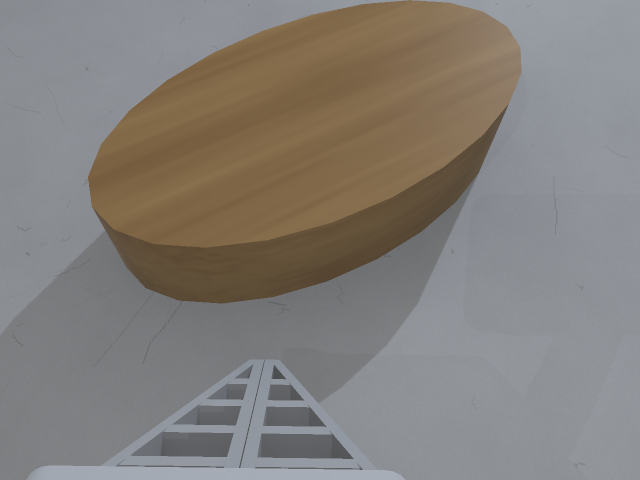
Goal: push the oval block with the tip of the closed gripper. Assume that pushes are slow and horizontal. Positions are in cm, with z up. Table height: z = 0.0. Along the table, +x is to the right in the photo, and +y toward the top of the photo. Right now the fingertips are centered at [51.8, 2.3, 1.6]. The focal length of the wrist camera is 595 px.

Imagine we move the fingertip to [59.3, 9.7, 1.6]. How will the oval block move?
It slides along with almost no turn.

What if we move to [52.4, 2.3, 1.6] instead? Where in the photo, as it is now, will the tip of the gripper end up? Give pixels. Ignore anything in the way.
[290, 372]
